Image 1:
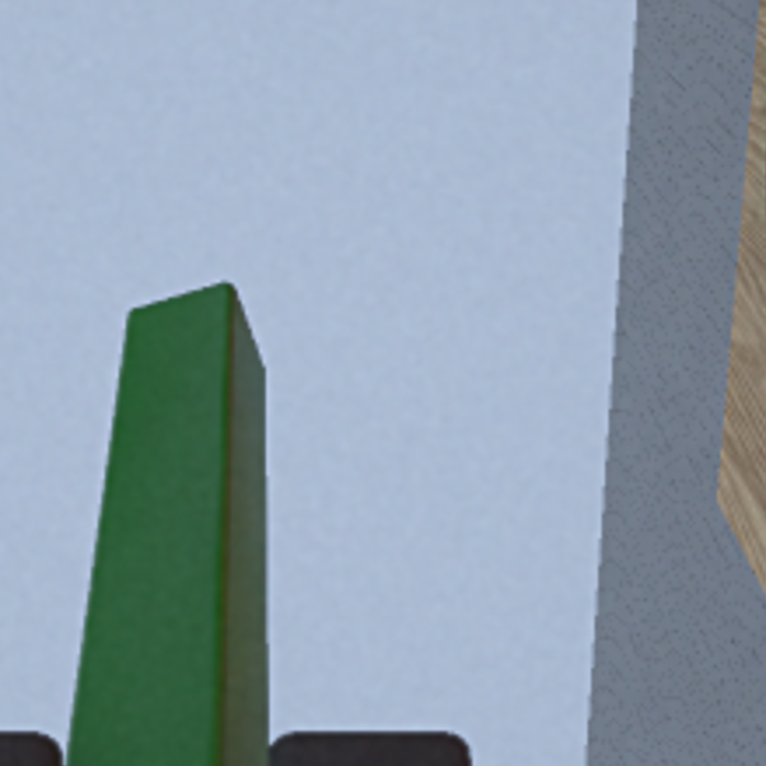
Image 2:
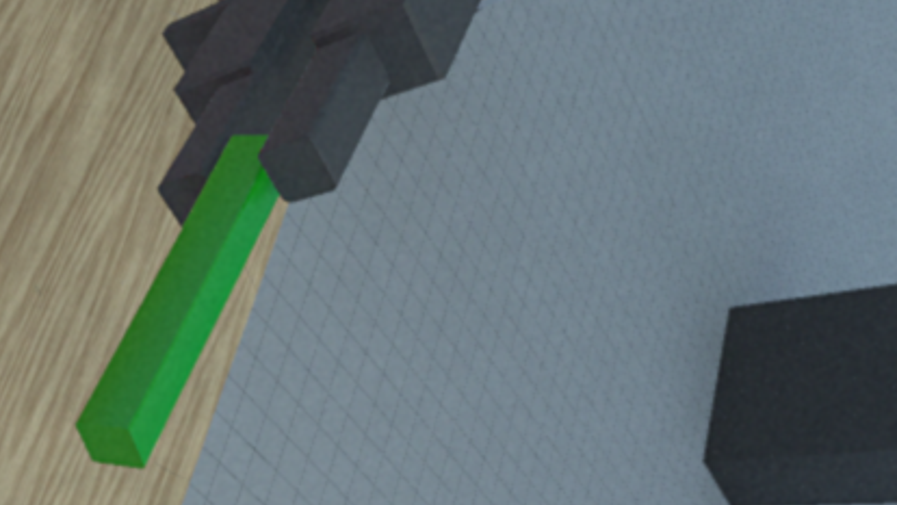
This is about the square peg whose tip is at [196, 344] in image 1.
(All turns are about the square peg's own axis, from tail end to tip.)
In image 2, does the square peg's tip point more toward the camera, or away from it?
toward

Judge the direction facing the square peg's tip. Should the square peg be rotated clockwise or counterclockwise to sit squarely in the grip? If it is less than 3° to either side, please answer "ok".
counterclockwise

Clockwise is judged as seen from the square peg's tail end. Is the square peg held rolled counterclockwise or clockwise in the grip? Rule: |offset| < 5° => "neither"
counterclockwise
